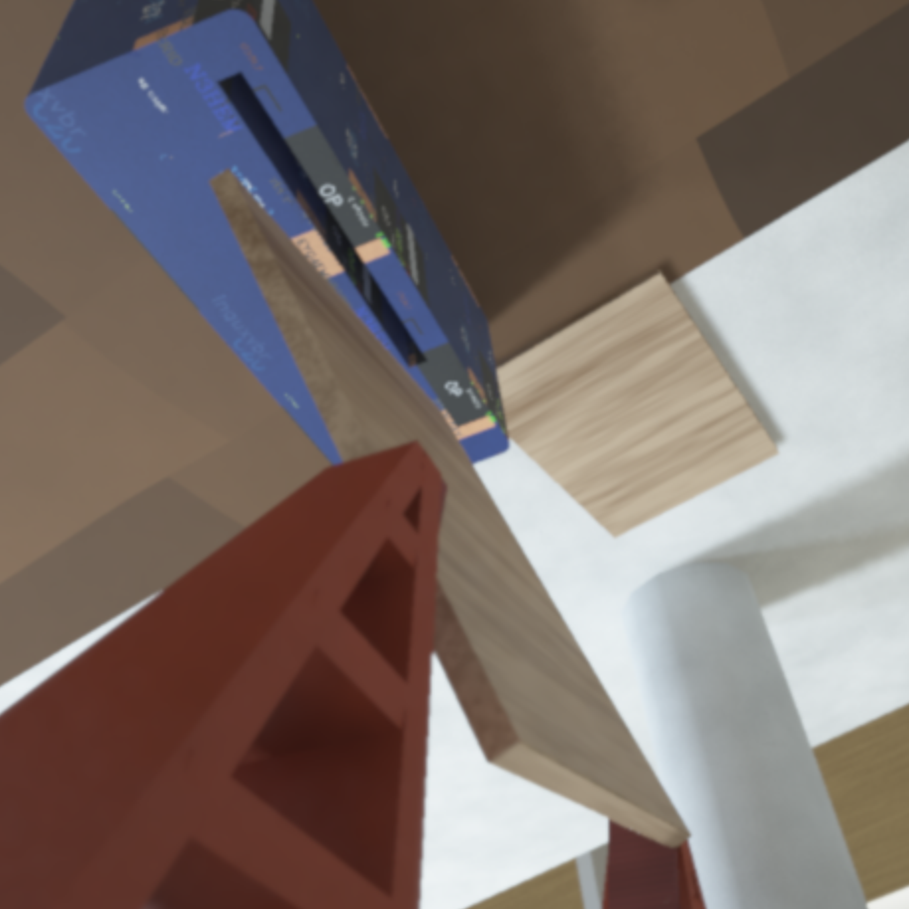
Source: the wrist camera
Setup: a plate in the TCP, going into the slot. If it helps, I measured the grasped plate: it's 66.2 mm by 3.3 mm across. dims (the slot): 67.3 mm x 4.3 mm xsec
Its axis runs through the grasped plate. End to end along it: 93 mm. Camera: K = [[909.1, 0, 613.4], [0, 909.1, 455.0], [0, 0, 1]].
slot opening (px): (337,241)
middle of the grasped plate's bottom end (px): (345,316)
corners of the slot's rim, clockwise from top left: (216,81), (241,71), (427,361), (409,368)
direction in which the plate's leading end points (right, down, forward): [-0.49, -0.68, 0.55]
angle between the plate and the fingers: 30 deg
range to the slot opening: 18.1 cm
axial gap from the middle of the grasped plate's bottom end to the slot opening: 23.2 mm
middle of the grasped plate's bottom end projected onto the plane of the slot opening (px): (344,239)

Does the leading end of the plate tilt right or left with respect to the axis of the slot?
left

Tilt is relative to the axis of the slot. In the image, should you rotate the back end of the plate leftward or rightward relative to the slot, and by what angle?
Leftward, 18°

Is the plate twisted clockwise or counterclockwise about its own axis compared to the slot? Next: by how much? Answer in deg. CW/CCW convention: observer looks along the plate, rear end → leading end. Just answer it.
3 deg counterclockwise

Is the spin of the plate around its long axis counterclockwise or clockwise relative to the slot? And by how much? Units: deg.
3 deg counterclockwise

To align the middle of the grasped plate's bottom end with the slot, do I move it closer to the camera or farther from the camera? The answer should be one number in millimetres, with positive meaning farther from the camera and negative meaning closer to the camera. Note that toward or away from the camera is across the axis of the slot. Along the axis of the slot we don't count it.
0.7

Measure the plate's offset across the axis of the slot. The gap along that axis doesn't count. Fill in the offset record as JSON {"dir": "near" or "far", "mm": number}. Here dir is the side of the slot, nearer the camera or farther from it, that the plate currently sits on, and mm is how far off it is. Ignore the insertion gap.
{"dir": "near", "mm": 0.7}
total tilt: 18 deg
